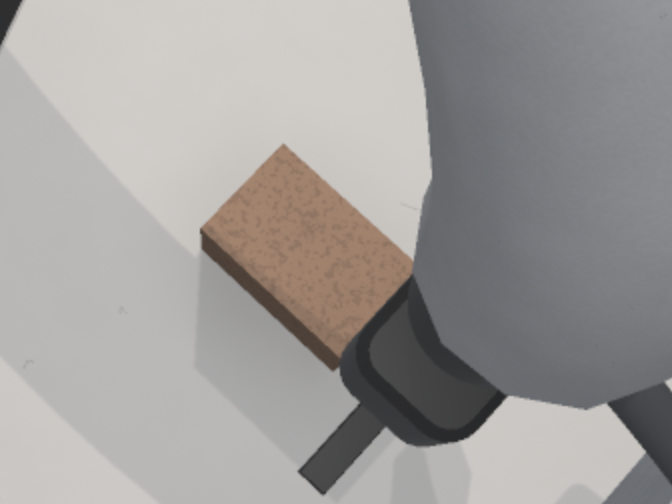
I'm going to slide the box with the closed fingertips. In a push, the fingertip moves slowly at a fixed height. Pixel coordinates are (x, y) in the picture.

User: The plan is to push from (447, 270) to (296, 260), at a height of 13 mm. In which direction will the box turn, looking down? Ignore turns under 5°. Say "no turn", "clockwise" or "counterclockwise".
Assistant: clockwise
